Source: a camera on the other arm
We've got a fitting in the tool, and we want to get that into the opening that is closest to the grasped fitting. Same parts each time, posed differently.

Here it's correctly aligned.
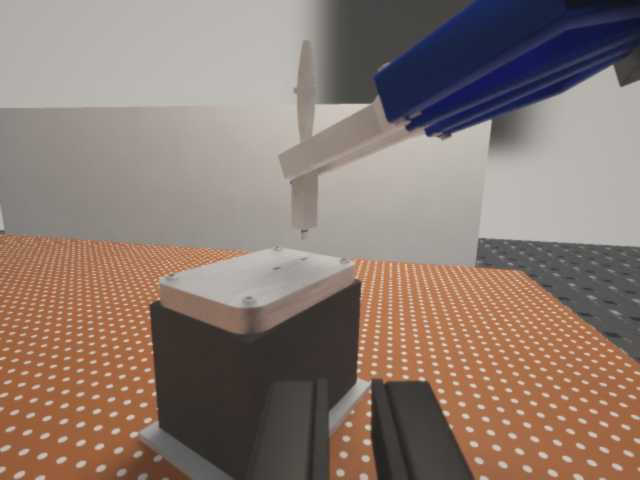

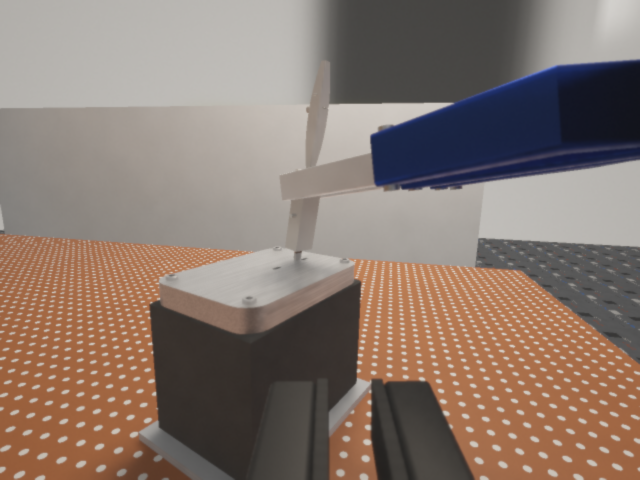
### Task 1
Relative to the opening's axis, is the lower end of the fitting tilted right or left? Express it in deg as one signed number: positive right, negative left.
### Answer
-7

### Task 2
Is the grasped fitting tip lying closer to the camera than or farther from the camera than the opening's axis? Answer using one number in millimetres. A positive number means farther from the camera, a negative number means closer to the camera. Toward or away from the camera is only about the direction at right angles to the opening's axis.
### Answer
-3.3

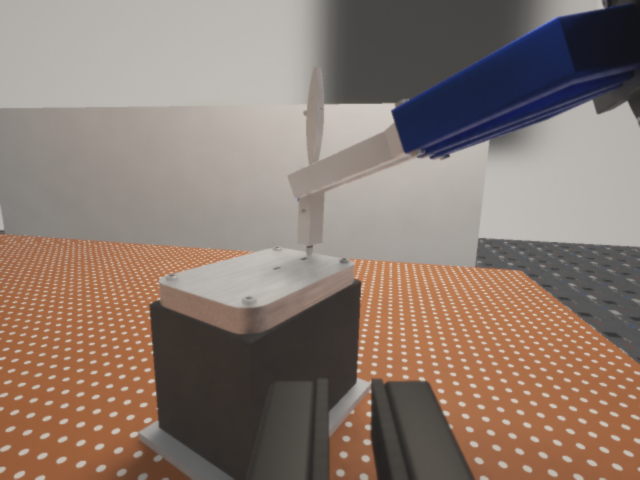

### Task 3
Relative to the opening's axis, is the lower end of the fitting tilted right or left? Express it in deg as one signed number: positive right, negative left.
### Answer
-1

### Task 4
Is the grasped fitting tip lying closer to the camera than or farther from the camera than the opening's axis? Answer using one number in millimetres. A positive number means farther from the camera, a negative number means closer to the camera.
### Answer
3.8

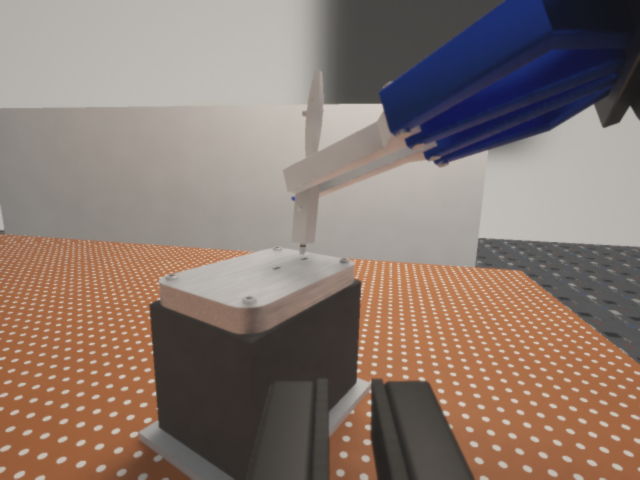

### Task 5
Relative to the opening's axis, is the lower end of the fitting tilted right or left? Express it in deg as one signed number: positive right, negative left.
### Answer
-4

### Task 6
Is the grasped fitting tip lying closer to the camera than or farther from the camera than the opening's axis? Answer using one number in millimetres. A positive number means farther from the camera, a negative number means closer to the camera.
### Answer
0.6

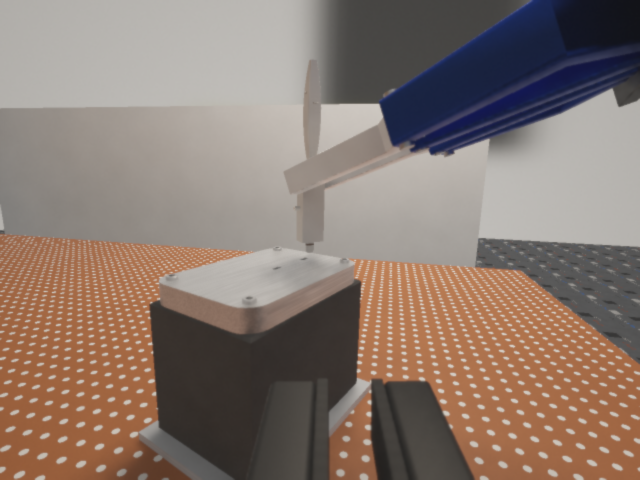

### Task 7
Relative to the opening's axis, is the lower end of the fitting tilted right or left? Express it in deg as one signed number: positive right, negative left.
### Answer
0

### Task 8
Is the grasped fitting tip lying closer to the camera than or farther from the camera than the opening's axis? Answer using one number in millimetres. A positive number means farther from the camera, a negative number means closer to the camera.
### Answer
2.2

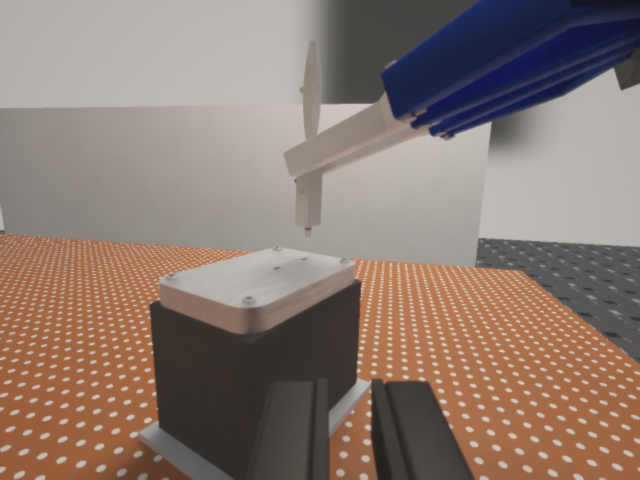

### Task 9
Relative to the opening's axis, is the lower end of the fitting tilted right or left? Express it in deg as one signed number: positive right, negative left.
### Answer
-1

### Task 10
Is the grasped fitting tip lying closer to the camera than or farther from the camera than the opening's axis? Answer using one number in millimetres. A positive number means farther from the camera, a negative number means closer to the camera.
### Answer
1.3

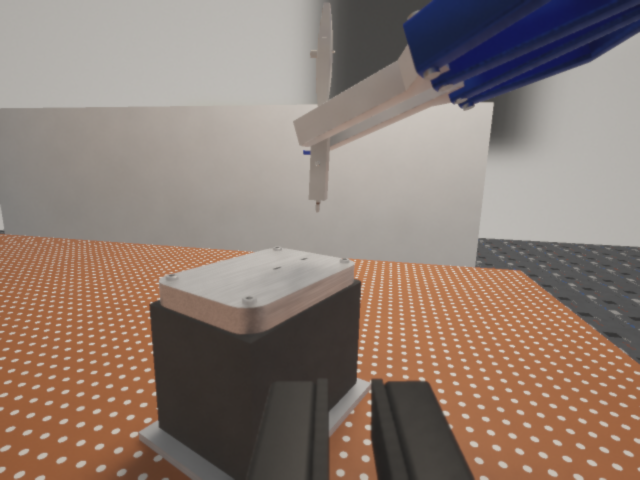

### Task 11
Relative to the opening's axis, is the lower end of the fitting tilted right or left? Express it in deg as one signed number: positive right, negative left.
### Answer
-1

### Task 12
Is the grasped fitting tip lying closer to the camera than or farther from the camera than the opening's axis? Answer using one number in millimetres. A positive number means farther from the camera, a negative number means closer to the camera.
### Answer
-2.7

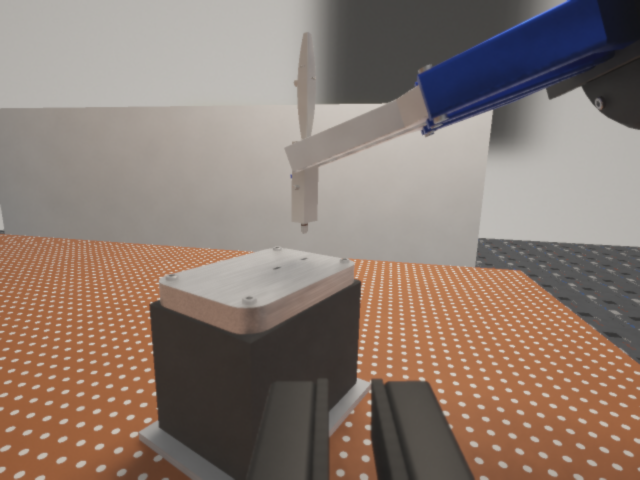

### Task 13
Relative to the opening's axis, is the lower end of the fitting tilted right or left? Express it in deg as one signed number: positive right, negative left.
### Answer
0

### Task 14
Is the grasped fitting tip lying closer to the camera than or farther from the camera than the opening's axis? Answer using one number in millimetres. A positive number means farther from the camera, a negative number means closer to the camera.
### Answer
-0.1
